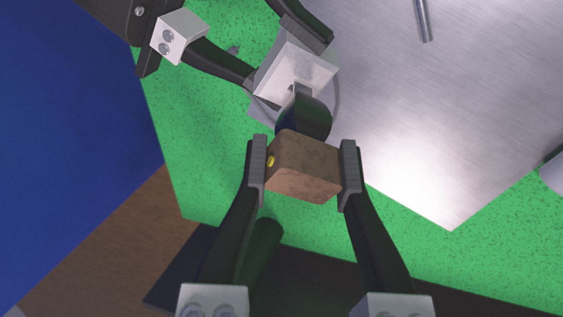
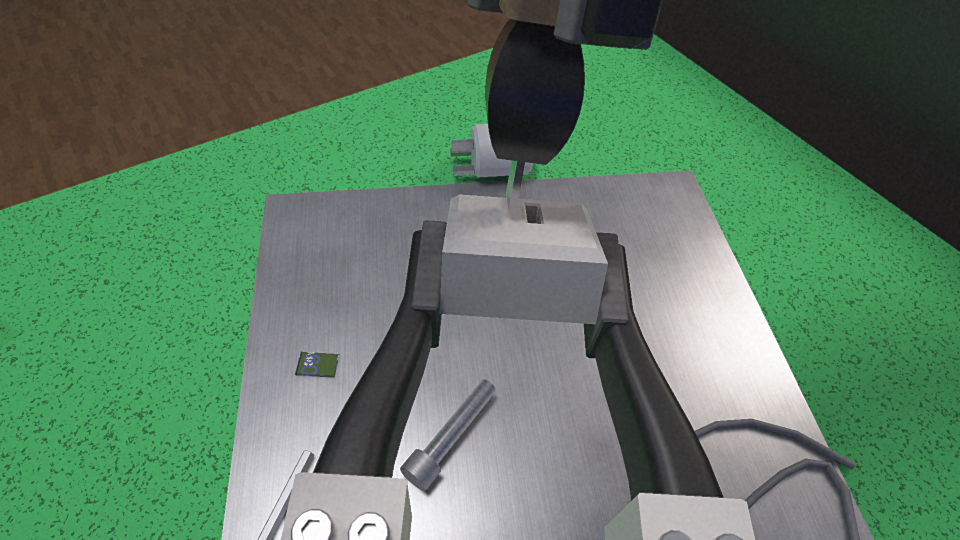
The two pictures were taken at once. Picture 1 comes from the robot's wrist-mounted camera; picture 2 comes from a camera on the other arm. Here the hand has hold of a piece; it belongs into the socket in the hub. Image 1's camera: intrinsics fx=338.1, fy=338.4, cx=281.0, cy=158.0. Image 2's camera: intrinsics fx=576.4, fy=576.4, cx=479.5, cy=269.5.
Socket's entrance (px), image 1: (299, 91)
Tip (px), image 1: (302, 85)
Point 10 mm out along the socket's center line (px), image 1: (300, 105)
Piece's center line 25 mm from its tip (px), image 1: (302, 128)
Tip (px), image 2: (510, 202)
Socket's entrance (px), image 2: (533, 212)
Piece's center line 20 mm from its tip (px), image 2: (527, 106)
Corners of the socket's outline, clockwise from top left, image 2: (525, 203), (538, 204), (541, 223), (528, 222)
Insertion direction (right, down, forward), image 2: [-0.07, 0.87, 0.48]
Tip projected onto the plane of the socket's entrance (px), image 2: (509, 214)
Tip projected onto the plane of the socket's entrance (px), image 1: (302, 82)

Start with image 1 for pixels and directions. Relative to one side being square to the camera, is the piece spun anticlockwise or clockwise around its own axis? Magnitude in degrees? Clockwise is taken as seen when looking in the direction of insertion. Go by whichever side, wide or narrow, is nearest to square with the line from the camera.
31° clockwise

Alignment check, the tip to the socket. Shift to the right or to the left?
Left

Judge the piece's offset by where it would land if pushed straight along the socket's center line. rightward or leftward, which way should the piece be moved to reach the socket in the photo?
leftward

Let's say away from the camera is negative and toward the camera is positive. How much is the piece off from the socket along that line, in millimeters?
+5.1 mm

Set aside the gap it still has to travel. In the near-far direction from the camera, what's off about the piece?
It's too near the camera.

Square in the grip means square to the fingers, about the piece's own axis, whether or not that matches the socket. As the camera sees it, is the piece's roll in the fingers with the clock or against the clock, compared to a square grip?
with the clock

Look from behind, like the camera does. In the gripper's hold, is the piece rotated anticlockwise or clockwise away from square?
It's rotated clockwise by 25 degrees.

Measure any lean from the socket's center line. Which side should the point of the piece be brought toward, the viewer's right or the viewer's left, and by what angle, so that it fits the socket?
The viewer's left, 3°

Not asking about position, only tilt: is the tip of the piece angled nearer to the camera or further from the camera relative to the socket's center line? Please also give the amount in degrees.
3° nearer
